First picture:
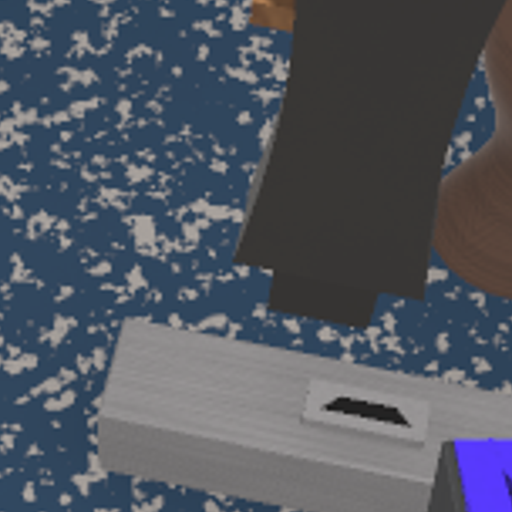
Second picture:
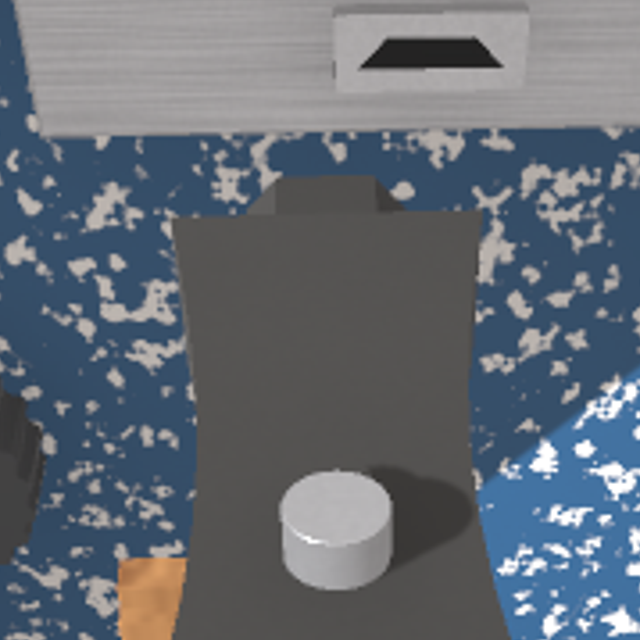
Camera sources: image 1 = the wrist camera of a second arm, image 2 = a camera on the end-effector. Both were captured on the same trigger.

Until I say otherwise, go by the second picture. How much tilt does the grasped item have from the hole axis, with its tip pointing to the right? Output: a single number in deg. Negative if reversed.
0
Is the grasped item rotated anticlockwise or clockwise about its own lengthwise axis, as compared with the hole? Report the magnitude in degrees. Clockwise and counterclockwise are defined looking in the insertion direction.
0°
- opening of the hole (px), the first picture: (367, 410)
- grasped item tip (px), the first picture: (318, 311)
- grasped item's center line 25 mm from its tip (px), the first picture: (344, 204)
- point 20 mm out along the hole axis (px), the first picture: (388, 343)
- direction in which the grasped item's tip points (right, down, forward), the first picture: [-0.05, 0.42, 0.91]
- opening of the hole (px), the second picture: (431, 53)
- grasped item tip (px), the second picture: (325, 190)
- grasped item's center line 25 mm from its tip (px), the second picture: (330, 340)
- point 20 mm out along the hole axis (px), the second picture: (442, 144)
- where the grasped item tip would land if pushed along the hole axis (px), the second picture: (323, 66)
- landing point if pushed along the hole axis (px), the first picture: (297, 401)
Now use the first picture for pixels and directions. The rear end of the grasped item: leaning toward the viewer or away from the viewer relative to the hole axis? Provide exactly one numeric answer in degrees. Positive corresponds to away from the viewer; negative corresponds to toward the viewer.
0
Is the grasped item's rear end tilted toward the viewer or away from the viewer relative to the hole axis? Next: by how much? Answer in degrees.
0°
